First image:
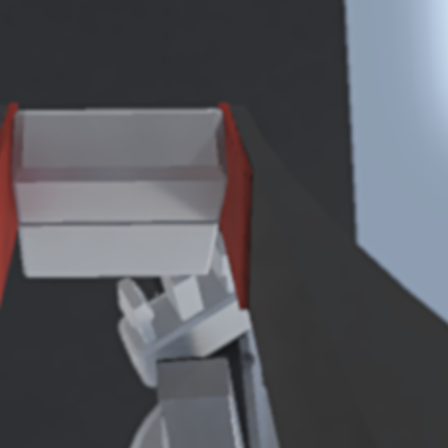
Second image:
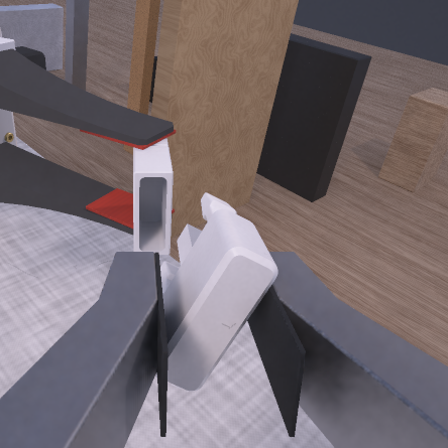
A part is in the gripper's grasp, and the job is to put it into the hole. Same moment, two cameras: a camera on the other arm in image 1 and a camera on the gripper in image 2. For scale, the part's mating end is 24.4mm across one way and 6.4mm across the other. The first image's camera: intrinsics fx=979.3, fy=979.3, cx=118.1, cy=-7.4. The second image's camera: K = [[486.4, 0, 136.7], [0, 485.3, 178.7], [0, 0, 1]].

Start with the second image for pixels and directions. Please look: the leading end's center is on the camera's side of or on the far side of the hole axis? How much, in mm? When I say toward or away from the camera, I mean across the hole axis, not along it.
camera's side, 10.4 mm
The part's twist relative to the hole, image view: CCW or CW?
CW
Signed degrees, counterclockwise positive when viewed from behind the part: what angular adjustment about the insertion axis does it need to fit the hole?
+27.4
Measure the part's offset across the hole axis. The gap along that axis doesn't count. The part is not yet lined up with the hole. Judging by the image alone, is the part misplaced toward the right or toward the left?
Toward the right
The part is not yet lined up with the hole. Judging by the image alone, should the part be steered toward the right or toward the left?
Toward the left
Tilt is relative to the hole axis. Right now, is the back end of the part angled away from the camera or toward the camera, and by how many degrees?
Toward the camera, 10.7 degrees
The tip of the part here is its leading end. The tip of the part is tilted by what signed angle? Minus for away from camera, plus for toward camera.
-10.7°
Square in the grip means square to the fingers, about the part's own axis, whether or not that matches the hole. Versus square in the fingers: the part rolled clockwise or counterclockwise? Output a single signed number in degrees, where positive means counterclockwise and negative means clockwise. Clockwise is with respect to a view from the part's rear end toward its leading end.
-27.5
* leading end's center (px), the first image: (174, 266)
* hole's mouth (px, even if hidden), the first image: (116, 243)
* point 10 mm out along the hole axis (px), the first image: (115, 269)
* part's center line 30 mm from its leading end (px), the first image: (192, 328)
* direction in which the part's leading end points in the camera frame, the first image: [-0.17, -0.65, -0.75]
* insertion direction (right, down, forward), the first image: [0.02, -0.63, -0.77]
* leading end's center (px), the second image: (193, 237)
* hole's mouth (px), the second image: (152, 215)
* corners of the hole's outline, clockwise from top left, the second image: (139, 177), (167, 177), (164, 251), (139, 251)
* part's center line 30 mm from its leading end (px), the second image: (209, 306)
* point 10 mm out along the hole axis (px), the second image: (154, 234)
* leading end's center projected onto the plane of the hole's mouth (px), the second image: (182, 180)
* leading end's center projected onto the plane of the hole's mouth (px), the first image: (185, 196)
